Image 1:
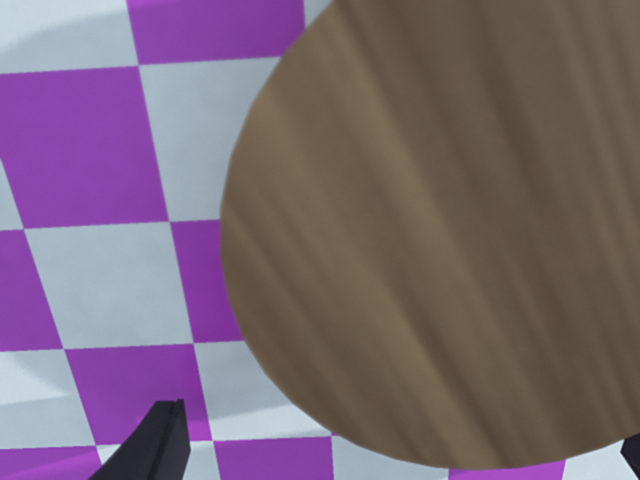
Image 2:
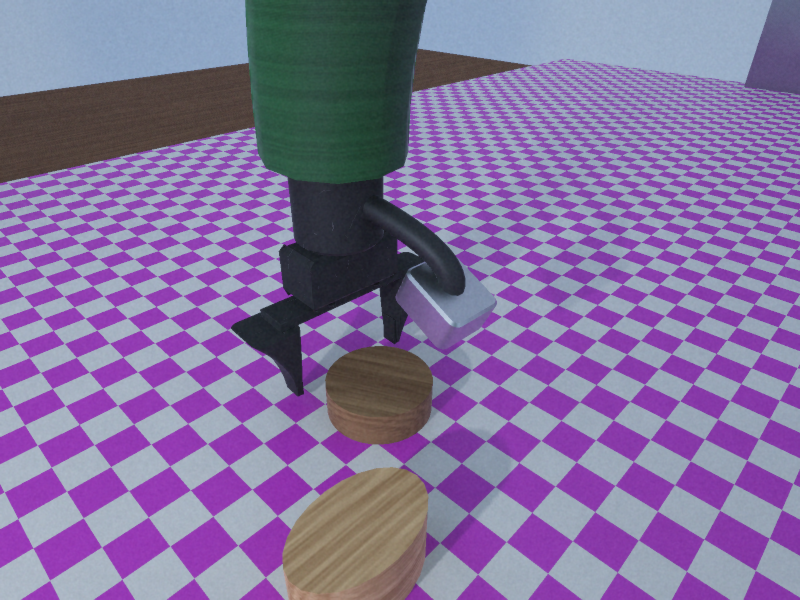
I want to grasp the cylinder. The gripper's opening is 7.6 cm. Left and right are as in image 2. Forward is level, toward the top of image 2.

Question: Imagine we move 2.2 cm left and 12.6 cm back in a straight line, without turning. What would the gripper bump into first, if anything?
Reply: The cylinder
